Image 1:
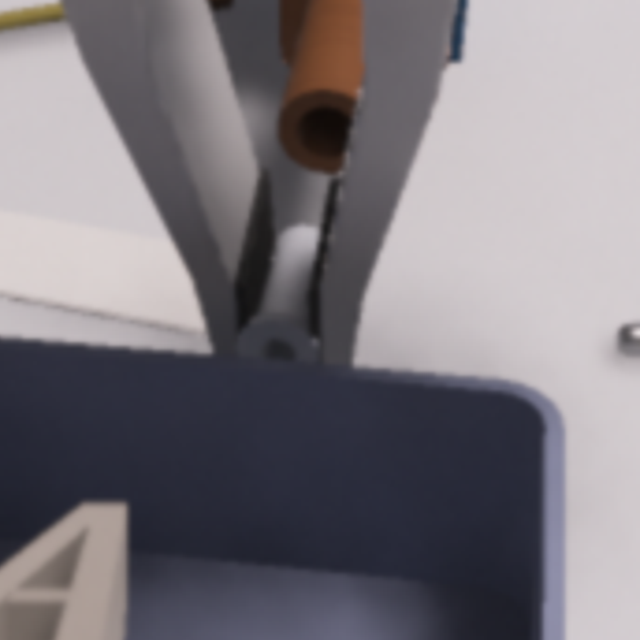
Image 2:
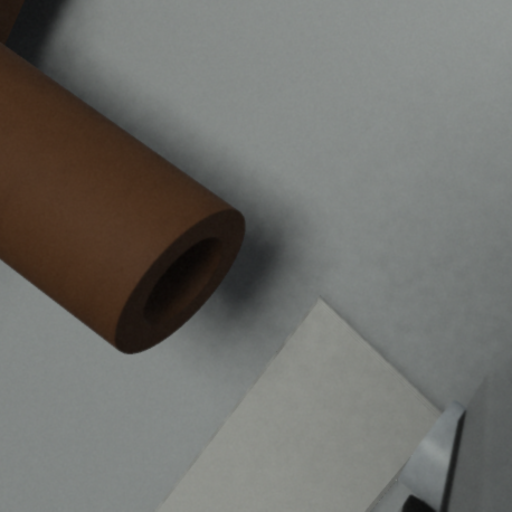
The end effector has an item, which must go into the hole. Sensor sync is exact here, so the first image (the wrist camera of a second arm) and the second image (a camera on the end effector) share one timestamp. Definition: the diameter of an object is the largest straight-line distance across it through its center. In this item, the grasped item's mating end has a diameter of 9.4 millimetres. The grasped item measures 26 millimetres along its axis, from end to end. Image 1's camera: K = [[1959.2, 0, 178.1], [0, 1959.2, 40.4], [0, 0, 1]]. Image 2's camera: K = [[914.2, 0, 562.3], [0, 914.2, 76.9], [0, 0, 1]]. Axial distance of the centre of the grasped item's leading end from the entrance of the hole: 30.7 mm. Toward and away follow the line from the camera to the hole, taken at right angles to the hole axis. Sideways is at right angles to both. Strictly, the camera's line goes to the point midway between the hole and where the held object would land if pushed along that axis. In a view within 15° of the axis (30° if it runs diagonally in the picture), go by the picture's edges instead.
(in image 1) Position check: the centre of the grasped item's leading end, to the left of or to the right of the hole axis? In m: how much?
right, 0.0005 m
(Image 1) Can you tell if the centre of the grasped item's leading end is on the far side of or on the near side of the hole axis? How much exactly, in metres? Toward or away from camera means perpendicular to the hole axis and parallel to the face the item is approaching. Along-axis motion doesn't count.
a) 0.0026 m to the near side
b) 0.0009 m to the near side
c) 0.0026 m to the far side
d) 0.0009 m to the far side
c
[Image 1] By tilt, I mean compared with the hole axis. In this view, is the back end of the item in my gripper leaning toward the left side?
Yes
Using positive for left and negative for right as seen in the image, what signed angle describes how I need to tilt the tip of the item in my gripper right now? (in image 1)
2°
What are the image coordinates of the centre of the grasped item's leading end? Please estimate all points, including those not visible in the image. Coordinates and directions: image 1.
(305, 249)
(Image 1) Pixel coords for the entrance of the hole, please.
(326, 132)
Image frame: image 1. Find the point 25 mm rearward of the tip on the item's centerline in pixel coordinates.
(279, 347)
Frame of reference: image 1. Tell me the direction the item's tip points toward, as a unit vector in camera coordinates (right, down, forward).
[0.22, -0.51, 0.83]
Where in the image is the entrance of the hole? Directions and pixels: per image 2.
(184, 280)
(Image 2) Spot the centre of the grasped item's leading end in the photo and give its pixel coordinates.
(427, 439)
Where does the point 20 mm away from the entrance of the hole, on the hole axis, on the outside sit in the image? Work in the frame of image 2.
(332, 389)
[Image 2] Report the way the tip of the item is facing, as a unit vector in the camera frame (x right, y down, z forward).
[-0.82, -0.55, 0.18]
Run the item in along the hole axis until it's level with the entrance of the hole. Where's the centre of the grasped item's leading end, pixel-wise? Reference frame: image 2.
(200, 273)
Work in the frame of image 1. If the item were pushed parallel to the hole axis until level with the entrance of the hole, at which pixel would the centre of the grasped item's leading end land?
(327, 145)
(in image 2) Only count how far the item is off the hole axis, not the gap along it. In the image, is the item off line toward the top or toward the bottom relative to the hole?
Toward the top
